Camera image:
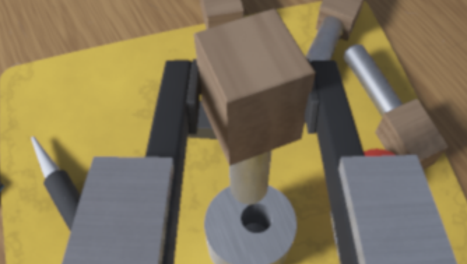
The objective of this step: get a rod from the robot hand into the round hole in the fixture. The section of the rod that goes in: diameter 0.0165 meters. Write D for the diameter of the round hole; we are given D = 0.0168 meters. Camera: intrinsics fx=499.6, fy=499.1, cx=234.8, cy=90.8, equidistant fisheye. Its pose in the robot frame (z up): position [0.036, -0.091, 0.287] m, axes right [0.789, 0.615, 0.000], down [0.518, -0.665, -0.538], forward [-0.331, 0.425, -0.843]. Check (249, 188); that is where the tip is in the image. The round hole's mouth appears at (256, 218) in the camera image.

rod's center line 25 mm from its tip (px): (249, 163)
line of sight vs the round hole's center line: 18°
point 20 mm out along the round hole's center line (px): (258, 205)
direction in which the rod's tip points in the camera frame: [0.01, 0.57, 0.82]
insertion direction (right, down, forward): [0.00, 0.54, 0.84]
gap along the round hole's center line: 43.3 mm
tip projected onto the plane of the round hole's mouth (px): (246, 218)
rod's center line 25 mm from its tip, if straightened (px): (250, 165)
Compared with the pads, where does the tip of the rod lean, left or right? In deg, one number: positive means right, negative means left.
+1
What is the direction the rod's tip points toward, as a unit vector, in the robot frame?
[0.03, -0.02, -1.00]
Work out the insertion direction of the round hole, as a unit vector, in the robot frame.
[0.00, 0.00, -1.00]
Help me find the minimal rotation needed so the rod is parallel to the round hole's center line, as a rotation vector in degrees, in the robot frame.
[1, 2, 0]
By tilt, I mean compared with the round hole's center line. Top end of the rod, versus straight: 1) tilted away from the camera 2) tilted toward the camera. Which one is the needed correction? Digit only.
2
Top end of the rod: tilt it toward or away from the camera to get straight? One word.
toward
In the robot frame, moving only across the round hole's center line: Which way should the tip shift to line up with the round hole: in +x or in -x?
+x
